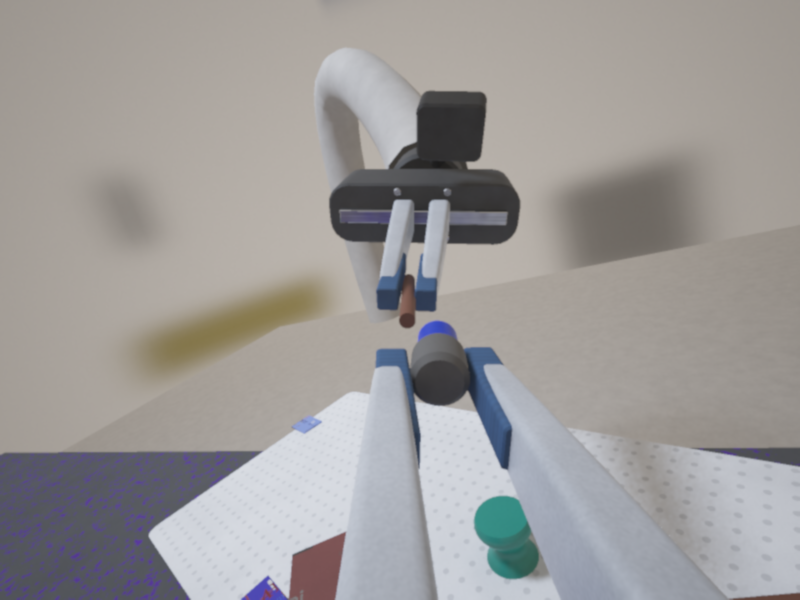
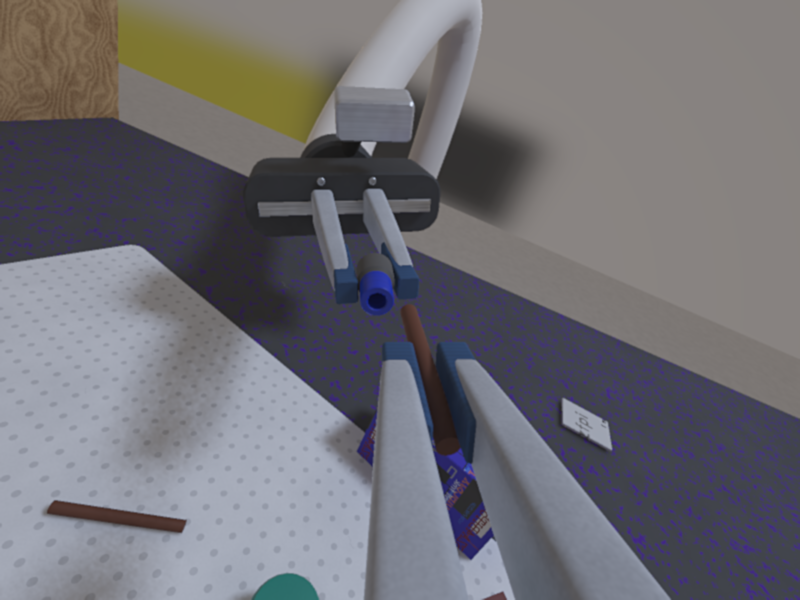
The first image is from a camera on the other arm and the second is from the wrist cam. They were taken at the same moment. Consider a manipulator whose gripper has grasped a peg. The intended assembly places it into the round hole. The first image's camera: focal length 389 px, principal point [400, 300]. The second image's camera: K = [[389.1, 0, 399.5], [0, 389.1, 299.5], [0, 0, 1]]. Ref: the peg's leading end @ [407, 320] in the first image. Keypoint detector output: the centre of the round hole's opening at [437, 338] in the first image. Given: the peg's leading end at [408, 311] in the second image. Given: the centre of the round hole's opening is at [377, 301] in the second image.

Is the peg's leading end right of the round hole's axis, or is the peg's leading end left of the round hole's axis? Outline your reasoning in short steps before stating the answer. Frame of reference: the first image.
Tip at [407, 320], round hole at [437, 338]
Gap along the axis ≈ 10.8 mm
Pushed straight in, it lands at [405, 331]
Its miss has a component of 32.2 px left
Scale that way ≈ 2.98 px/mm
Offset = 32.2 / 2.98 = 10.8 mm
So: Left
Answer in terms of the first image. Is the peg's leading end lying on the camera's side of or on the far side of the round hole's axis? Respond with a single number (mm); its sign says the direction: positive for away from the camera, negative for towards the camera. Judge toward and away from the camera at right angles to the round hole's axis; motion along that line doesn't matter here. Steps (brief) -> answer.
The first image: tip at [407, 320], round hole at [437, 338]
The second image: tip at [408, 311], round hole at [377, 301]
Let g be the gap along the axis, d the offset away from the first image's camera, and s the offset to the right in the first image
s ≈ -10.8 mm
In the first image it looks 6.8 mm out along the axis: 0.38 g - 0.92 d - 0.1 s = 6.8
In the second image it looks 4.4 mm out along the axis: 0.51 g + 0.86 d - 0.05 s = 4.4
Solving: g = 10.6 mm, d = -1.8 mm
So: -1.8
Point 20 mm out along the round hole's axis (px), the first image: [436, 318]
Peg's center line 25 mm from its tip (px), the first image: [408, 300]
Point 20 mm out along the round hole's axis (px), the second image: [379, 331]
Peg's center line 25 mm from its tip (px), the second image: [420, 353]
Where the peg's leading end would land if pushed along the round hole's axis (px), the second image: [405, 296]
